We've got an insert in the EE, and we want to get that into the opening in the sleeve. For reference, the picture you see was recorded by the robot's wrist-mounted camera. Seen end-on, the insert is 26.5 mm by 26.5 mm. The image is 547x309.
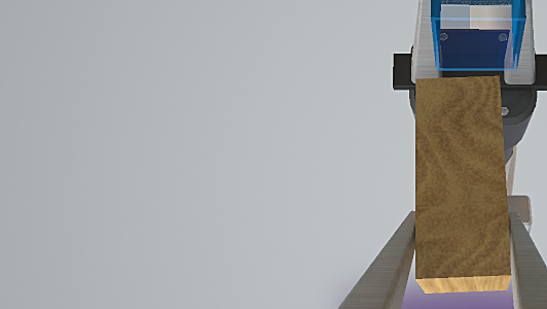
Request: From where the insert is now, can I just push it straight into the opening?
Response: No. Shift the insert 6 mm to the right. Then push it straight in.

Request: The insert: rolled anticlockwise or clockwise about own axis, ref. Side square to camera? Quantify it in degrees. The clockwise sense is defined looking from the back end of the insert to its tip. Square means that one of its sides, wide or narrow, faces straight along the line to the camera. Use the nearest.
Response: Anticlockwise, 1.5°
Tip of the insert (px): (459, 99)
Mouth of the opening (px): (477, 46)
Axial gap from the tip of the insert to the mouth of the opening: 21 mm
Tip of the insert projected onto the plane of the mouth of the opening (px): (459, 46)
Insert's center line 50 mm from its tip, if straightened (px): (458, 242)
